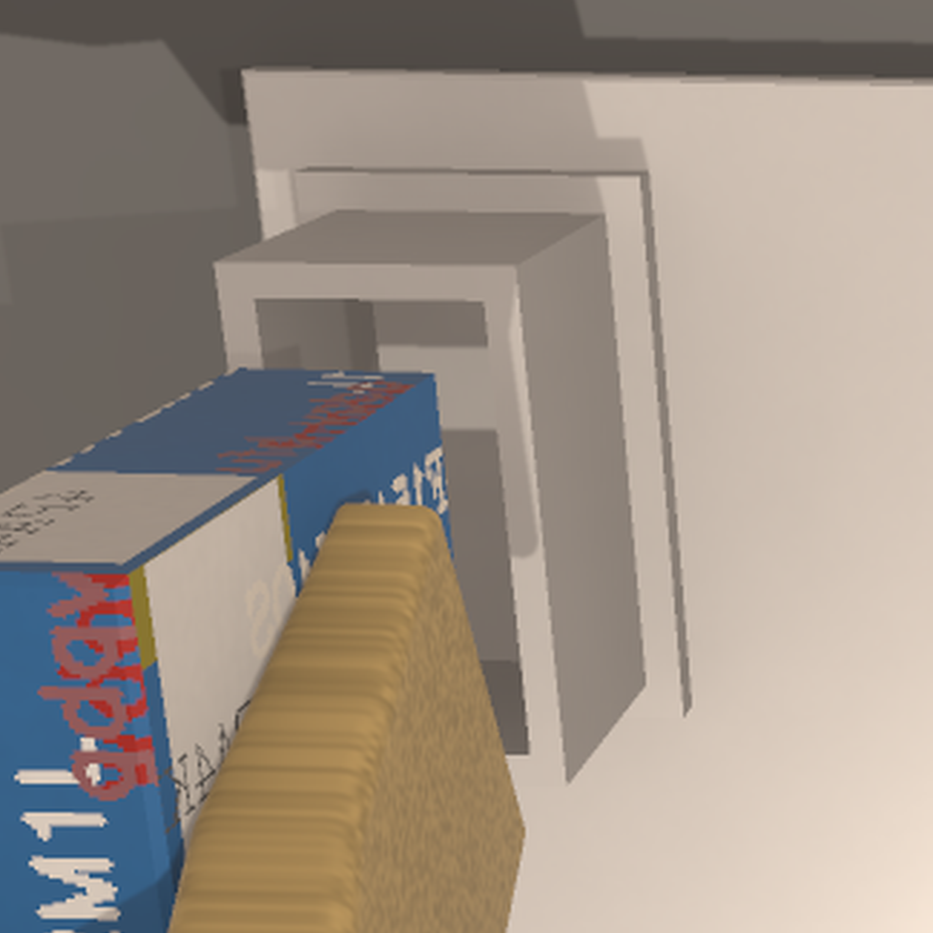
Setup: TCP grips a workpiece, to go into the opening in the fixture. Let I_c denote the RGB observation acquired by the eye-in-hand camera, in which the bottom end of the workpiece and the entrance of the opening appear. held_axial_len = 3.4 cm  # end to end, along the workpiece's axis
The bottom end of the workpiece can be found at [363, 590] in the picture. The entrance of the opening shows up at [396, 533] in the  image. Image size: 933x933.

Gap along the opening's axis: 5.4 mm
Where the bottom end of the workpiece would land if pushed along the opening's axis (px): [400, 559]
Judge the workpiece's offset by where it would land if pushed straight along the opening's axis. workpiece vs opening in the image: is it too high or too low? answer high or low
low
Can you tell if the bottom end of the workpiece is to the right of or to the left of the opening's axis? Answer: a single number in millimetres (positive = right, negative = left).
0.0
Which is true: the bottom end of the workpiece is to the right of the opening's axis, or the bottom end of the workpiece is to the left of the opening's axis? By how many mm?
0.0 mm
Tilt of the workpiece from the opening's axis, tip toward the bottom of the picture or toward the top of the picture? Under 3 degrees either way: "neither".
neither
